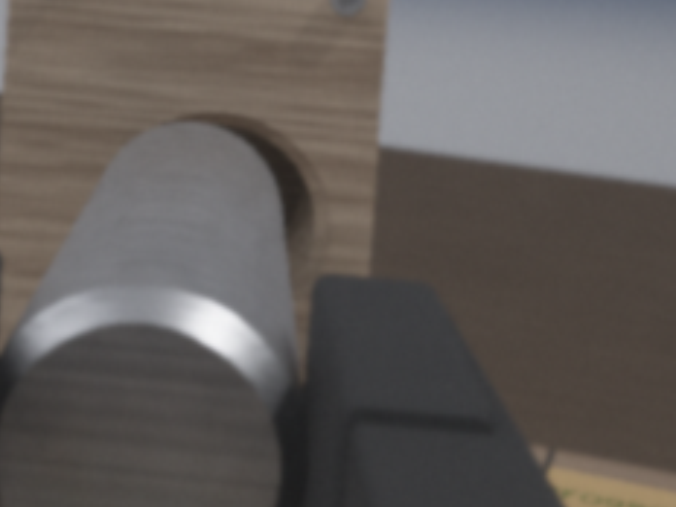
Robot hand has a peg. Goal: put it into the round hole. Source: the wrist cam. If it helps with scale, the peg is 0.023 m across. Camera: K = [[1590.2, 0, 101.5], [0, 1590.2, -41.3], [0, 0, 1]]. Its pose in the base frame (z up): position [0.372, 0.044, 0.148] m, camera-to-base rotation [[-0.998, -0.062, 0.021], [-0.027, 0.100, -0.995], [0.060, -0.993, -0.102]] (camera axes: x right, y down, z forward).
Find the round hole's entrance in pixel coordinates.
(214, 226)
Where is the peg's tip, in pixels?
(188, 211)
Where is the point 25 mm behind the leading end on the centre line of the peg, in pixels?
(179, 252)
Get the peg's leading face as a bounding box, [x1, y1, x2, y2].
[113, 136, 264, 287]
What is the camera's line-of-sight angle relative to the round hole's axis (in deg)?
15
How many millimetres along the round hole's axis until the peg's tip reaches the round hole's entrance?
10.5 mm
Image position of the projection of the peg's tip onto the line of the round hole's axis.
(214, 248)
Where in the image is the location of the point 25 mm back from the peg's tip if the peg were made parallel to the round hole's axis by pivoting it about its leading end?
(183, 270)
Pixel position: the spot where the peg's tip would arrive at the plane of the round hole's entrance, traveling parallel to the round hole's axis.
(190, 191)
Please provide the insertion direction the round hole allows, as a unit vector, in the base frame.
[-0.05, -1.00, 0.00]
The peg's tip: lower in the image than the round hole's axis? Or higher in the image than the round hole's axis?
higher
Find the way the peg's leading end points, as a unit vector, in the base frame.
[-0.07, -0.99, -0.08]
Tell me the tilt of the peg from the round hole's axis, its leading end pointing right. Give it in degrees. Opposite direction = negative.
1
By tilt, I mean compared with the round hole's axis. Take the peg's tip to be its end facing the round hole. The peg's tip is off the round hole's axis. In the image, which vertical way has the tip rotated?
Down
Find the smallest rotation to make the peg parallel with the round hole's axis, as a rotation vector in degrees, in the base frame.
[-4, 0, 1]
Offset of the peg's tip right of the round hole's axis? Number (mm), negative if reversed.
-3.3
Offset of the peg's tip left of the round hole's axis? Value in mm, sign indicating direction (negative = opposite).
3.3
